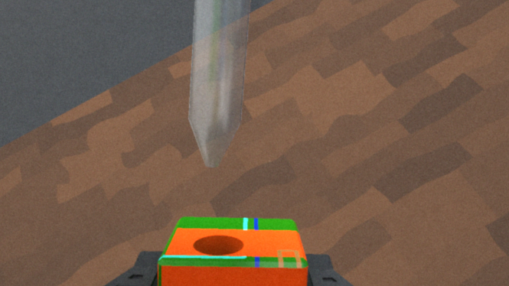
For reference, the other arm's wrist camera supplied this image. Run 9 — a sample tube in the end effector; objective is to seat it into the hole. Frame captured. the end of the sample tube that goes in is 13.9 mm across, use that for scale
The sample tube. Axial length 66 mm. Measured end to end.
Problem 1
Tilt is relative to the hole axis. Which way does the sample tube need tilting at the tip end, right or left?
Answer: Right

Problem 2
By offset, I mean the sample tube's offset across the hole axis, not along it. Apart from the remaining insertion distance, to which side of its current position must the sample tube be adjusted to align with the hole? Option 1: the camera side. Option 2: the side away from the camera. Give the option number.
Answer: 2

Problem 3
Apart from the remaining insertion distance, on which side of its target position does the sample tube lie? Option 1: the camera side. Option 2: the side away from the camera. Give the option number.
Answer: 1

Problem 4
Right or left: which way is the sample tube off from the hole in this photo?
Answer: It's off to the left.

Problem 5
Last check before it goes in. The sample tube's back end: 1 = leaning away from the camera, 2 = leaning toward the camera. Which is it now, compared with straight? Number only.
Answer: 2

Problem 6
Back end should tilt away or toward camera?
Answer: away

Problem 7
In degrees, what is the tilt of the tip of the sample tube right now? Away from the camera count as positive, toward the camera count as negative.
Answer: +3°
